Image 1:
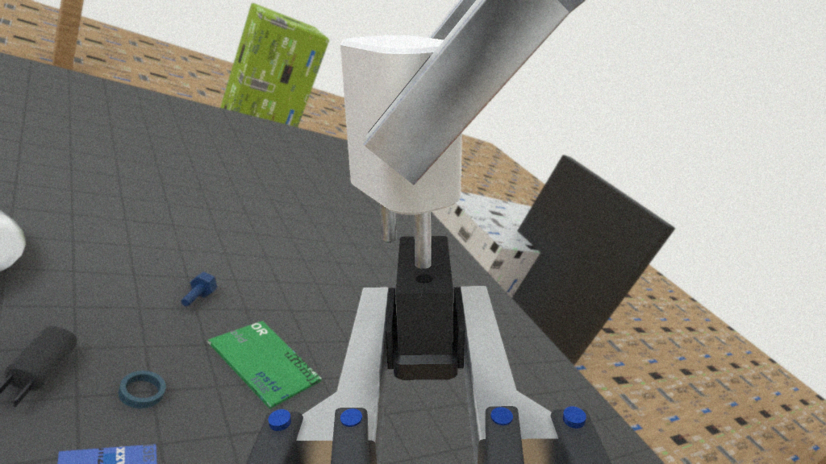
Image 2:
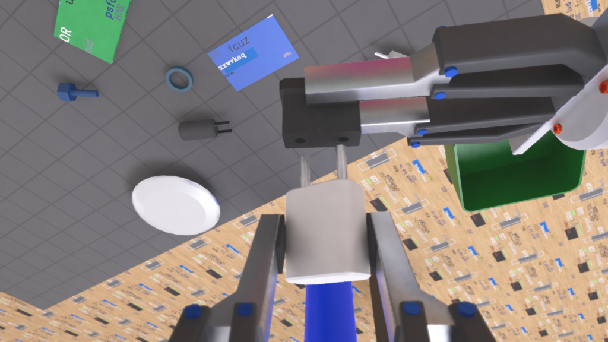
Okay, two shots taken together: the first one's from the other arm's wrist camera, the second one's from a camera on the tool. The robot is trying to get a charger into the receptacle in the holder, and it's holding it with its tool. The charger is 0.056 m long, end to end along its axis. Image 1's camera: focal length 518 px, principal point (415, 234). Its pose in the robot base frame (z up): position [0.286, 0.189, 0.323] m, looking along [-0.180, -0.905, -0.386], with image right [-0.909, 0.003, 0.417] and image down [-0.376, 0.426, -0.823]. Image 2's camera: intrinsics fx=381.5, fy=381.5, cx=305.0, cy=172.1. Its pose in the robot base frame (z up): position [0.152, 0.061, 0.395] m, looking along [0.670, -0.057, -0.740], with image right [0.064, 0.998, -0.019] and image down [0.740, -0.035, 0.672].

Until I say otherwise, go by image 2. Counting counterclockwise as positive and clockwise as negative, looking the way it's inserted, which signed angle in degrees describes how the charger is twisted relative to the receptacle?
32°
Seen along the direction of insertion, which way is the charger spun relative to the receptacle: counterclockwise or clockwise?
It's spun counterclockwise.
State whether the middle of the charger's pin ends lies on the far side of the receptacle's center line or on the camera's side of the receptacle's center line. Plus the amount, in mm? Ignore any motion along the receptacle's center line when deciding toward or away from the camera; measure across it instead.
5.2 mm to the far side
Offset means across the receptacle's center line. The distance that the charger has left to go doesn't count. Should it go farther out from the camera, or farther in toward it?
Farther in toward the camera, 5.2 mm.
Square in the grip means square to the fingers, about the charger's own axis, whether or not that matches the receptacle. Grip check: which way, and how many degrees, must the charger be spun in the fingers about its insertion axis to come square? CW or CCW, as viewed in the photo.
CW 32°
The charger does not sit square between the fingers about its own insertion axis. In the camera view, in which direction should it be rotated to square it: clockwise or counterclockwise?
Clockwise
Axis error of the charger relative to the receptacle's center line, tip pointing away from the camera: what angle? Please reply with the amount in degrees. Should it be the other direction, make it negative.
0
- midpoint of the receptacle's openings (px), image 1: (424, 261)
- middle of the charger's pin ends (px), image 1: (405, 252)
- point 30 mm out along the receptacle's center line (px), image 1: (422, 159)
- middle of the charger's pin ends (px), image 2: (322, 151)
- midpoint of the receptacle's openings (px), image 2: (321, 140)
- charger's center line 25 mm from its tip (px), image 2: (324, 204)
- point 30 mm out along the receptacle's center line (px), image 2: (323, 205)
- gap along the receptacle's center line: 3.1 mm
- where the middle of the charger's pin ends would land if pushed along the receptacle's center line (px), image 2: (321, 145)
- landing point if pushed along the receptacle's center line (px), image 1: (405, 262)
